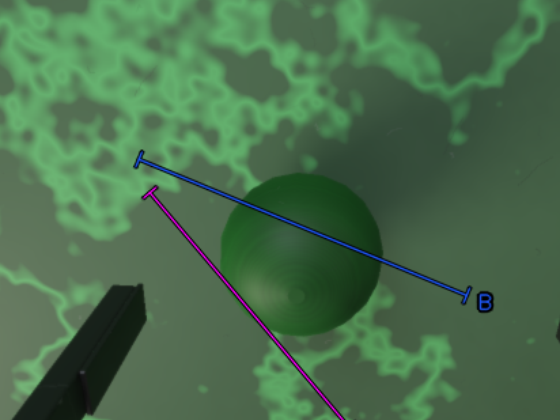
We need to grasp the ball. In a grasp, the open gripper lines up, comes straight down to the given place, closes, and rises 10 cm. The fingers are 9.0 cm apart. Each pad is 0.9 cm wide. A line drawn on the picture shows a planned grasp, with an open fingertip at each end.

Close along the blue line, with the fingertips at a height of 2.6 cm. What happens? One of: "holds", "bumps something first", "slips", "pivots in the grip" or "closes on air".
holds
